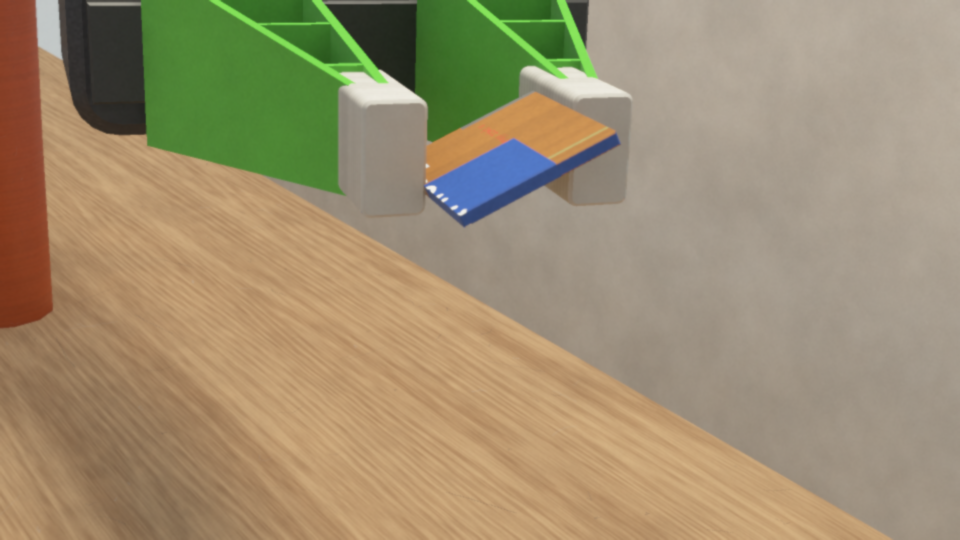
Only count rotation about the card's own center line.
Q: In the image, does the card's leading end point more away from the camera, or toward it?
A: toward
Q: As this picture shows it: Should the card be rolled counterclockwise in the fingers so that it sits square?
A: no
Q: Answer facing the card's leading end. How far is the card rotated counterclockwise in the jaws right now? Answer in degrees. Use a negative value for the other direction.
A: 25.3
